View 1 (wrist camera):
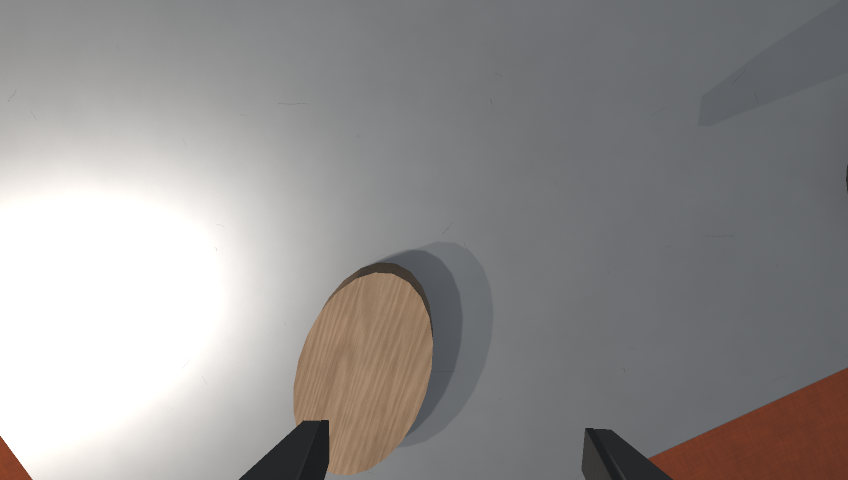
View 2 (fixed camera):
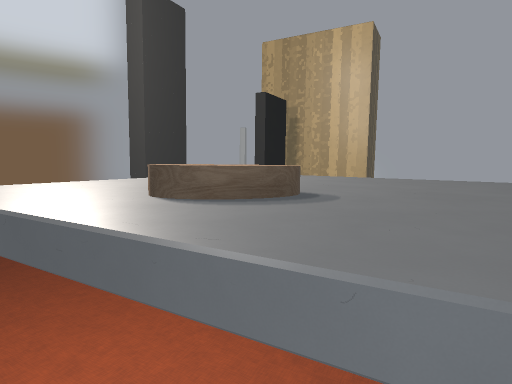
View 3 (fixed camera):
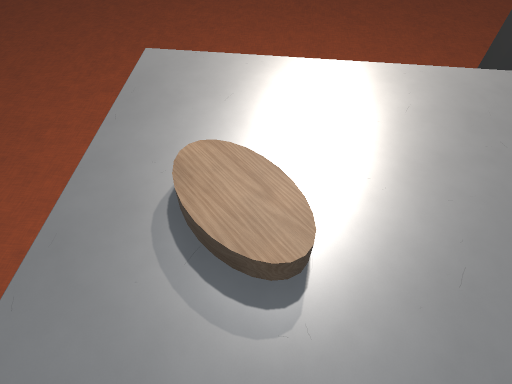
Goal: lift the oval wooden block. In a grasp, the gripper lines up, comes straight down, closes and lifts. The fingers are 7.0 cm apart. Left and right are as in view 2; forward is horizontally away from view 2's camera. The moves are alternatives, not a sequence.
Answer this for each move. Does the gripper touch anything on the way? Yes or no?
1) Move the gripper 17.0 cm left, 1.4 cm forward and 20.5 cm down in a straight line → Yes
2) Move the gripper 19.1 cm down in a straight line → No
